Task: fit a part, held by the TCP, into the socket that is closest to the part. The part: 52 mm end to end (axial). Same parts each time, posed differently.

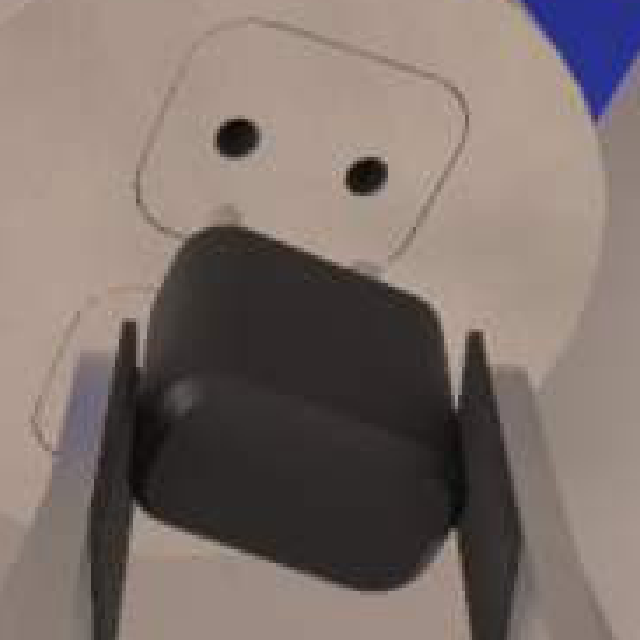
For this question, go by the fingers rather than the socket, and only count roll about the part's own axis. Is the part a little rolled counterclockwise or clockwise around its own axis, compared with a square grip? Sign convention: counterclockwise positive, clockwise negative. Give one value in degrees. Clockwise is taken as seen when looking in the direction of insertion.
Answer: -22
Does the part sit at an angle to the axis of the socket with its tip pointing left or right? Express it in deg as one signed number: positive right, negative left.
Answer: 9
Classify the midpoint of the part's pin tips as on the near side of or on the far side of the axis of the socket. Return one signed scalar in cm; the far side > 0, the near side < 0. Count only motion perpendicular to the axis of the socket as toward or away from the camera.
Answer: 0.33
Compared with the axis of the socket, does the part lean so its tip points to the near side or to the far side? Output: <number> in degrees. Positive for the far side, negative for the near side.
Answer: 10
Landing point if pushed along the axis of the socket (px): [274, 192]

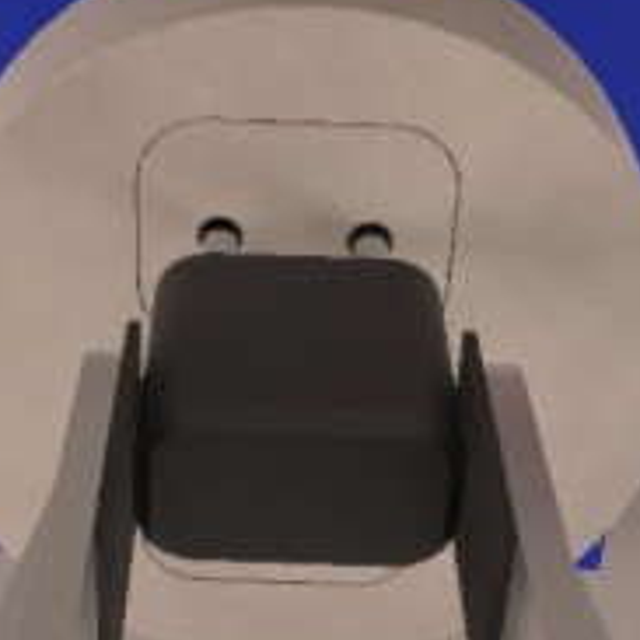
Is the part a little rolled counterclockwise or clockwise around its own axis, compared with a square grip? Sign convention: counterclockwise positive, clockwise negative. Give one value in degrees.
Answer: 0
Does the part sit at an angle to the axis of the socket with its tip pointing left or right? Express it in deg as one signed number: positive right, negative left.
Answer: 0
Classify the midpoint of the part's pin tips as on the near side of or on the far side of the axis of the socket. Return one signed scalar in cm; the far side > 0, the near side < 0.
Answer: 0.00
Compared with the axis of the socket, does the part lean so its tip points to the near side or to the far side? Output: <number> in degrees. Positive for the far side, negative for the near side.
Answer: 0
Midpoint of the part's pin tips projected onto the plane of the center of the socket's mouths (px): [295, 239]

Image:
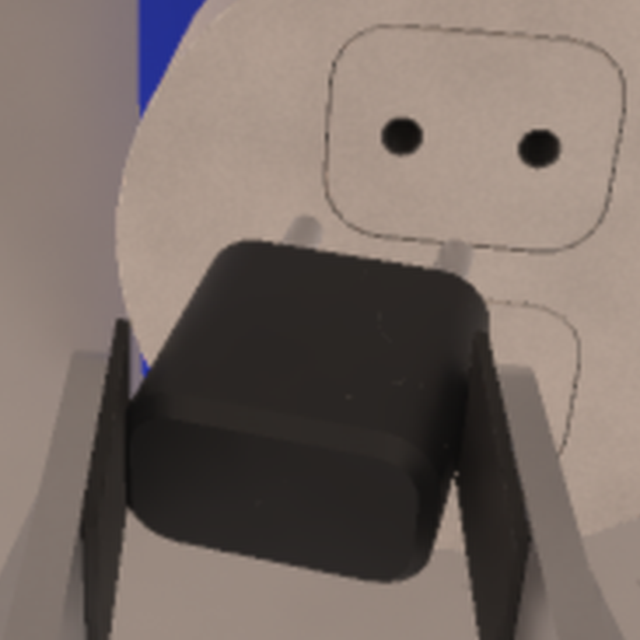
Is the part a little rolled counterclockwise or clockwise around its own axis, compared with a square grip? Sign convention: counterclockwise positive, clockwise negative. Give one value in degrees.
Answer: 1
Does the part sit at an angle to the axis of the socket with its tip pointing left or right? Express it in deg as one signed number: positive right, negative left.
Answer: 7
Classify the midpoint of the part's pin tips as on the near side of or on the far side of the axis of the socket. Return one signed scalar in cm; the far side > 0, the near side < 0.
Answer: 0.09
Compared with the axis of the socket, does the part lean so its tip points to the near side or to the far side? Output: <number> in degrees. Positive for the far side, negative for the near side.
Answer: -3
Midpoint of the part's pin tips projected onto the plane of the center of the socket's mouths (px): [398, 140]
